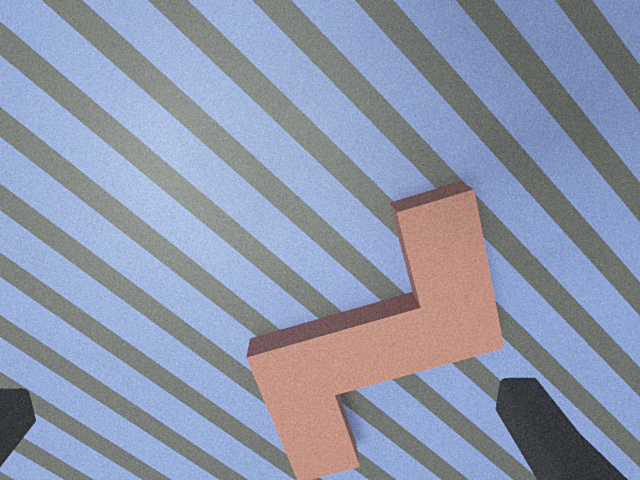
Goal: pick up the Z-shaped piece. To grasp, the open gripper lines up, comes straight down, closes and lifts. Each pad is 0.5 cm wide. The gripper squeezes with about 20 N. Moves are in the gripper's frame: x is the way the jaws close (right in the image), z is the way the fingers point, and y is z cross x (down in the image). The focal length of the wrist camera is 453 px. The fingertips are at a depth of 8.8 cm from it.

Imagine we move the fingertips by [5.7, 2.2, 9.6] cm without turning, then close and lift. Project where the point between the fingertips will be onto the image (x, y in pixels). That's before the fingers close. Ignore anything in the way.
[423, 287]

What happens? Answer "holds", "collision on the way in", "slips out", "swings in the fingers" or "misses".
holds

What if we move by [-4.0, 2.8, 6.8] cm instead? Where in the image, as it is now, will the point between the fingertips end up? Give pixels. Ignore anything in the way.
[171, 339]

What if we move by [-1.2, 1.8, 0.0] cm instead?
[213, 471]
